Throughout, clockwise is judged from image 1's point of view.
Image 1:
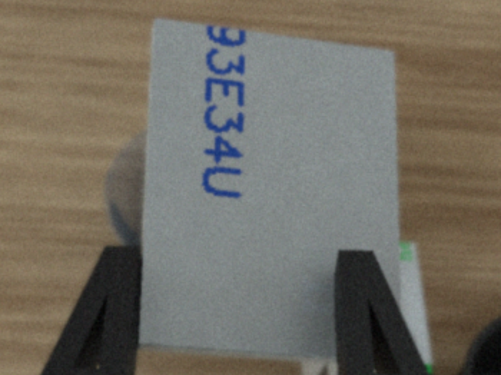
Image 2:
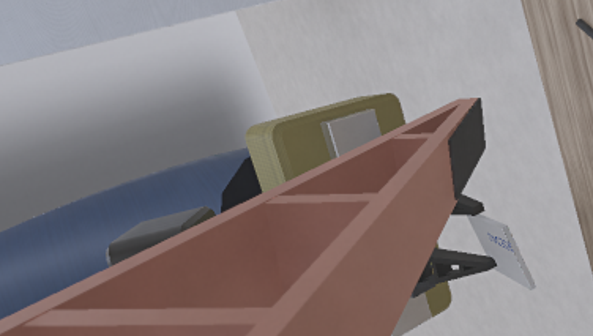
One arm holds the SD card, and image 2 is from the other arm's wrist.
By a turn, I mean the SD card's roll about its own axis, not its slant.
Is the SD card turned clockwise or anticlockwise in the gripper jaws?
Clockwise

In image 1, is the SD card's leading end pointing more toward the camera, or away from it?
Away

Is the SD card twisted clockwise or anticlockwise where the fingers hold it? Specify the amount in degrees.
12° clockwise
